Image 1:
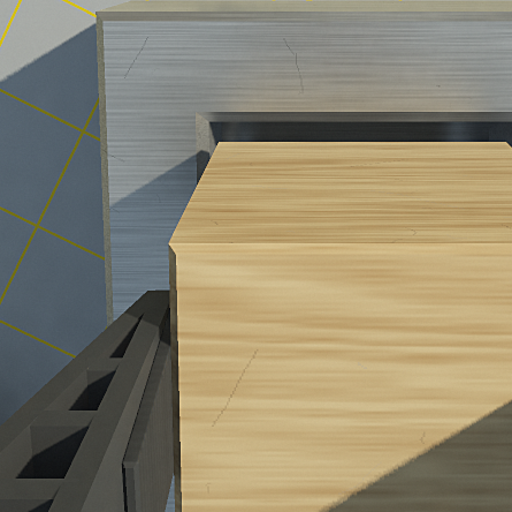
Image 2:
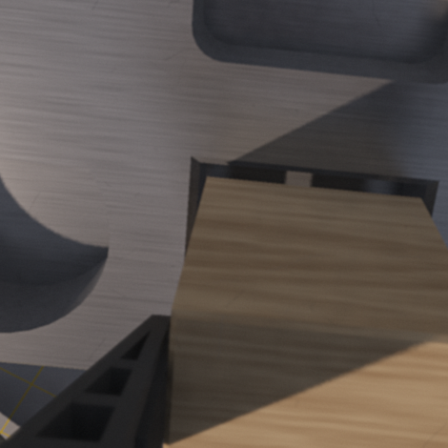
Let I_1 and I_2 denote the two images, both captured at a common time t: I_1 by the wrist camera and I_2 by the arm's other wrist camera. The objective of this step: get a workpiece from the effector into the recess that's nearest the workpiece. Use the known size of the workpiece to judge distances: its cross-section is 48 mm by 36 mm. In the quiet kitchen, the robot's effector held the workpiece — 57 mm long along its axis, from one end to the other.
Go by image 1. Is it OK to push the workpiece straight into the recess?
Yes. It's lined up and straight, so guide it straight in.
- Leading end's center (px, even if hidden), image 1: (361, 244)
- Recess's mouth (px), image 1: (360, 238)
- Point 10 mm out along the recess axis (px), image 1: (364, 257)
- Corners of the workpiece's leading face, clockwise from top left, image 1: (225, 146), (499, 146), (493, 339), (227, 339)
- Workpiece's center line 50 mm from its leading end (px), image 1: (382, 374)
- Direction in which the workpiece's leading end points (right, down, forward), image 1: [0.00, -0.15, 0.99]
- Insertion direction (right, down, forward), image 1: [0.00, -0.16, 0.99]
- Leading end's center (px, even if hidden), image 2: (304, 257)
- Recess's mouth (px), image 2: (303, 256)
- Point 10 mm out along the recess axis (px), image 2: (305, 276)
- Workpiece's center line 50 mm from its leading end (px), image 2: (316, 396)
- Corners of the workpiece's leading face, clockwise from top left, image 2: (211, 179), (415, 200), (389, 328), (201, 311)
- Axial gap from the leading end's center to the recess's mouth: 1.6 mm
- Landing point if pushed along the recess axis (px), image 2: (304, 254)
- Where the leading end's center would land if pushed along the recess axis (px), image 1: (360, 241)
